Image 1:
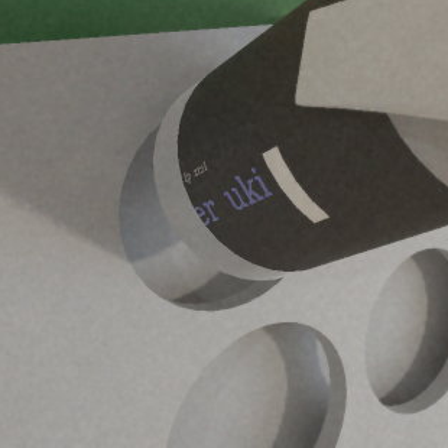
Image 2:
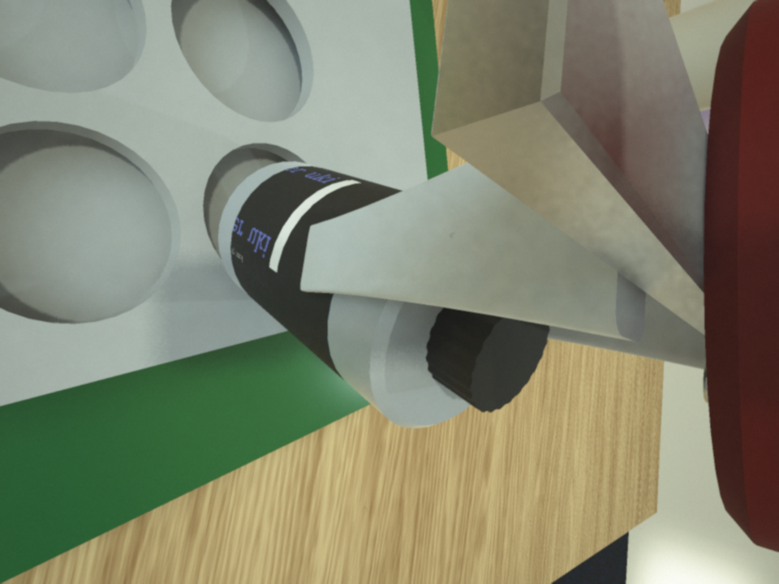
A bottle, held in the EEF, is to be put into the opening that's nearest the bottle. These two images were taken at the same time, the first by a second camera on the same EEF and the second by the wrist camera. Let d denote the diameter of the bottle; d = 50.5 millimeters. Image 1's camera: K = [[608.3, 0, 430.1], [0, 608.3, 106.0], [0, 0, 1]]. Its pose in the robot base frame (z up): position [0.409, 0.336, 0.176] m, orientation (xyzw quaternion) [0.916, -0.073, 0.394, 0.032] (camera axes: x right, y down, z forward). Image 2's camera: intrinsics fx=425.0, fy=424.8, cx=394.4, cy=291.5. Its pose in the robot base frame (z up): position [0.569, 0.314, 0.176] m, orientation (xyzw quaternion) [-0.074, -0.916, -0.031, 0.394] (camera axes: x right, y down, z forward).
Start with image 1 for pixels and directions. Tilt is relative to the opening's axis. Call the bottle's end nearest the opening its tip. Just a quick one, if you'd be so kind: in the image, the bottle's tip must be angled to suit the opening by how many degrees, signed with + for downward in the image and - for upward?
-21°

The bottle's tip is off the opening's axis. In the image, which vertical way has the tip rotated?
Down
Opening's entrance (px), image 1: (231, 201)
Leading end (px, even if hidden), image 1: (254, 174)
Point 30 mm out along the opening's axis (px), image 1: (301, 216)
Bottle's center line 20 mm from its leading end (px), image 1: (303, 149)
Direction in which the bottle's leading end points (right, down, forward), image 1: [-0.72, 0.35, 0.60]
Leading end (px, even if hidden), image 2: (288, 233)
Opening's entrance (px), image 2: (276, 216)
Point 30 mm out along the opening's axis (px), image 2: (325, 205)
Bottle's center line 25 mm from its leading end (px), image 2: (325, 254)
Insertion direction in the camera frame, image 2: [-0.73, 0.00, 0.69]
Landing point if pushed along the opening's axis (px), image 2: (274, 236)
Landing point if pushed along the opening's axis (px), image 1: (234, 172)

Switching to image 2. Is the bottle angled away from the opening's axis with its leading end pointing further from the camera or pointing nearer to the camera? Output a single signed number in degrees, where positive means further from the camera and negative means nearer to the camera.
10
